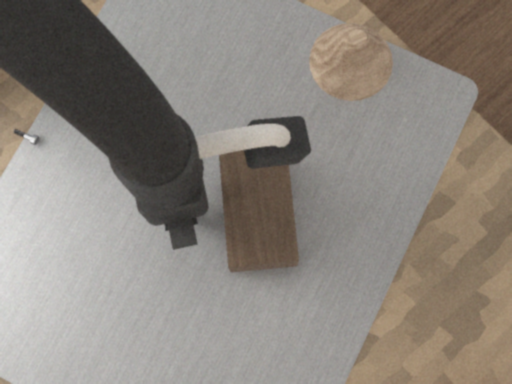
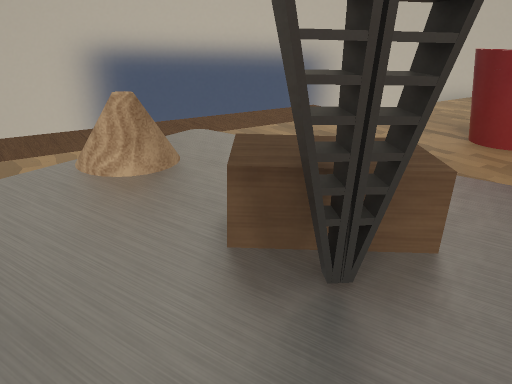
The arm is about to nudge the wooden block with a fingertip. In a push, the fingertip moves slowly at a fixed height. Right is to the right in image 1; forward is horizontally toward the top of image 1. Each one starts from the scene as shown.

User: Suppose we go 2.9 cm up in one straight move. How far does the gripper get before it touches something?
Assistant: All the way

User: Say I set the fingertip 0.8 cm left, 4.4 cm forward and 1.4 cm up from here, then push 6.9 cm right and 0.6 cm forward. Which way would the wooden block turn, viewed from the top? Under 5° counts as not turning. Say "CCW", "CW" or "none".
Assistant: CW
